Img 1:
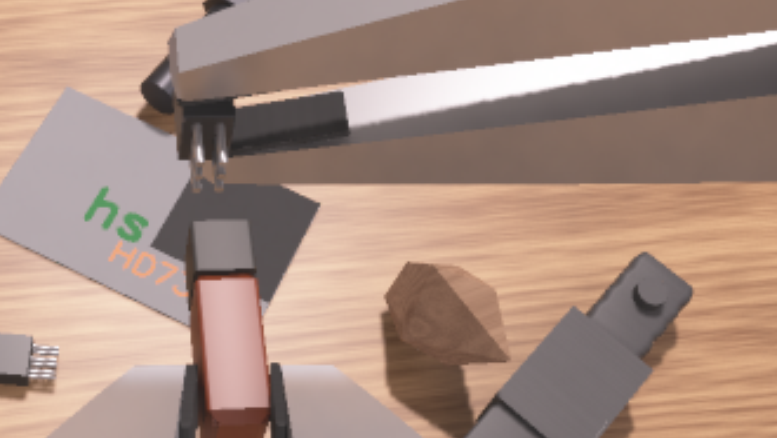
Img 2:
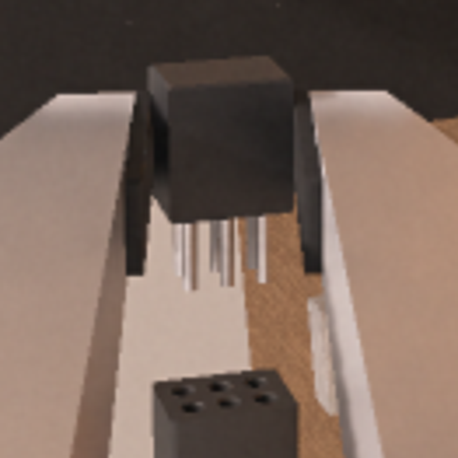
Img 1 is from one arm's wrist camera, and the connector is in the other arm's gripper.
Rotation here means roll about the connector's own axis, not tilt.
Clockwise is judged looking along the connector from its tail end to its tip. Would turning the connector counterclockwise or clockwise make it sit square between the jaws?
Clockwise
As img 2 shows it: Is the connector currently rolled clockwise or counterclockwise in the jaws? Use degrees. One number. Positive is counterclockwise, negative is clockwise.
14
